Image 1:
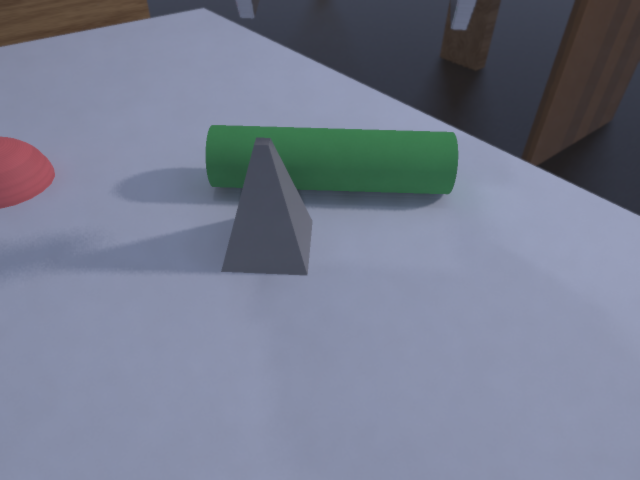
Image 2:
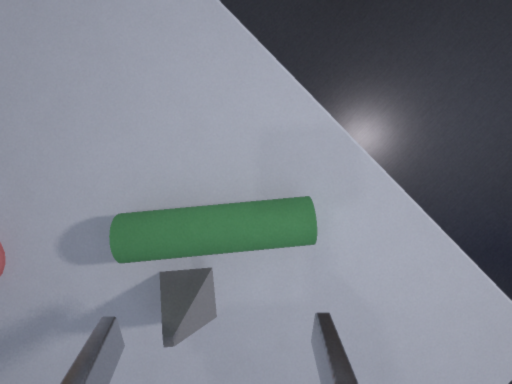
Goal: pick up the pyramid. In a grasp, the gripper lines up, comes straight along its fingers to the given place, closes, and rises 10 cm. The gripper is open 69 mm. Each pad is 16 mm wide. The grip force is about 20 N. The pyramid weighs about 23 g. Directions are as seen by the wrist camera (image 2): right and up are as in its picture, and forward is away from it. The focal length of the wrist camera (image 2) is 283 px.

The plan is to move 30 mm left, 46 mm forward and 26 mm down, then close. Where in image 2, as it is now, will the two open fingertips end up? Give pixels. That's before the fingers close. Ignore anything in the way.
(106, 337) and (239, 334)

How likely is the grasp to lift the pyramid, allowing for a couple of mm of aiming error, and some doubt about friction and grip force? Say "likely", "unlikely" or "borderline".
likely
